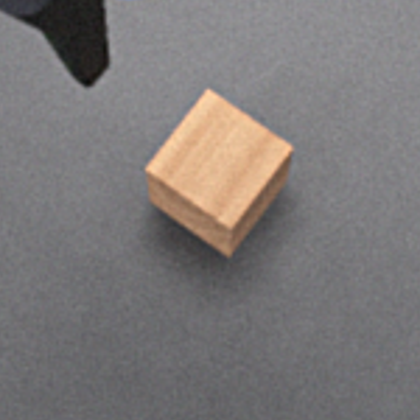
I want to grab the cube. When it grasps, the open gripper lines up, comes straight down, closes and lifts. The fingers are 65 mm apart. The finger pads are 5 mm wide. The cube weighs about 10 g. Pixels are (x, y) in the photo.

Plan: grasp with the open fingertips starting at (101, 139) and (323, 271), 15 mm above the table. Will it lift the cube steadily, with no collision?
Yes
